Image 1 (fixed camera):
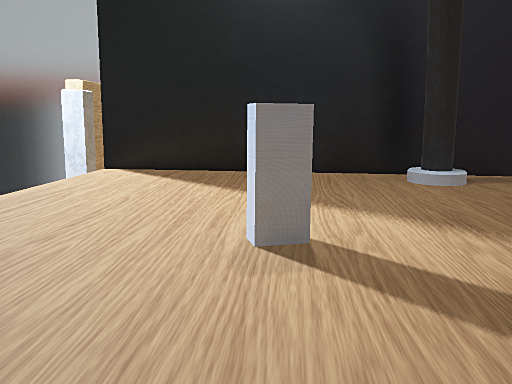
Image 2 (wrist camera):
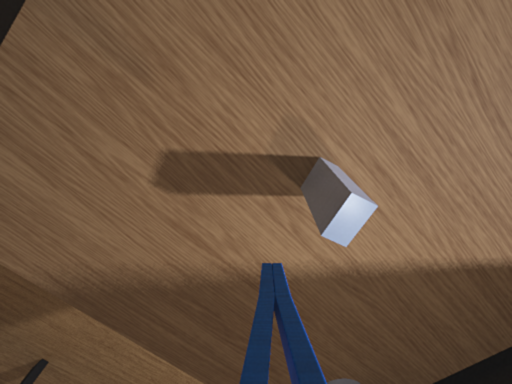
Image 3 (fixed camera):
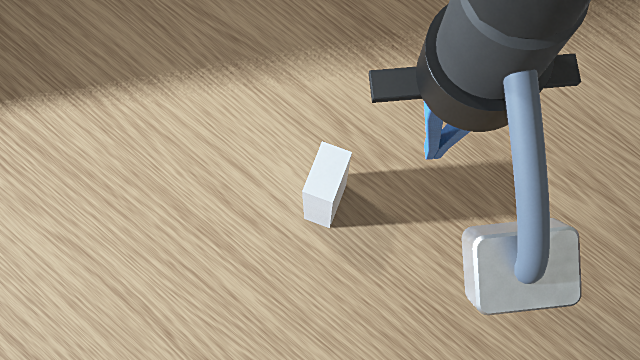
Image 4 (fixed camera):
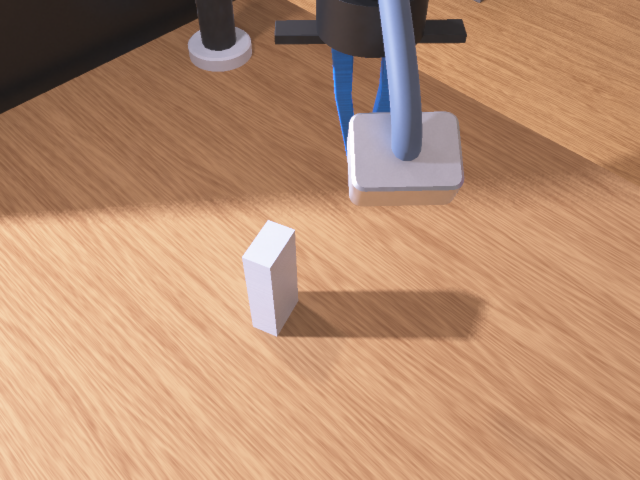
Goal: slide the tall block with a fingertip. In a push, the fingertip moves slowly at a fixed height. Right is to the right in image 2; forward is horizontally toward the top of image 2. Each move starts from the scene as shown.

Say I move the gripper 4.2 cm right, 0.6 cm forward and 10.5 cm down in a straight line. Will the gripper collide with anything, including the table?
No

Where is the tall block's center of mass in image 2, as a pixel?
[331, 195]

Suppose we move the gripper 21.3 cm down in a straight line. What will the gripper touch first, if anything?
The table

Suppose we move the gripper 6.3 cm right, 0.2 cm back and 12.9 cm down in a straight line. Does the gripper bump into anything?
Yes
